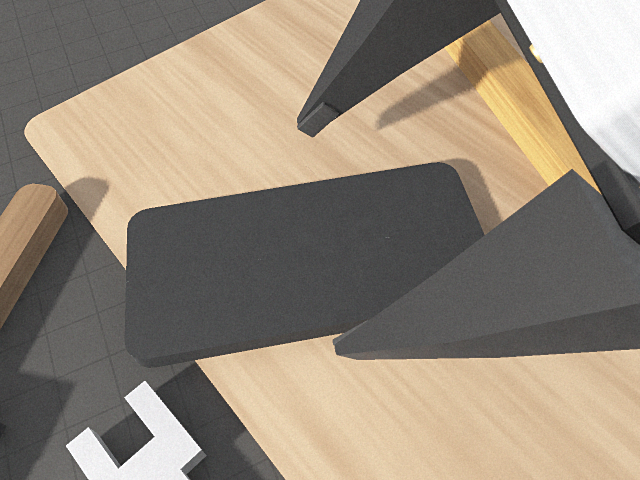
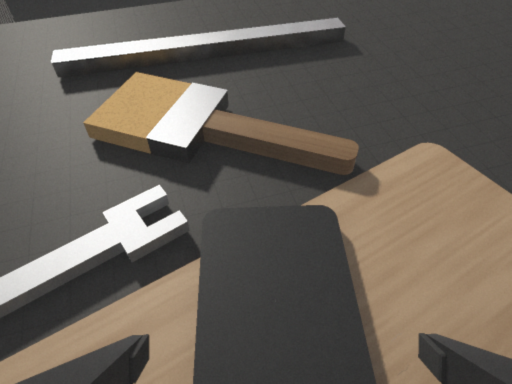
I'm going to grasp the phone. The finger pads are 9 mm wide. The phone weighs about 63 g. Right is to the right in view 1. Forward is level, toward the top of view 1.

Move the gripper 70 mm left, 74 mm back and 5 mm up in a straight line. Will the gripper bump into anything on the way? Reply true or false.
false
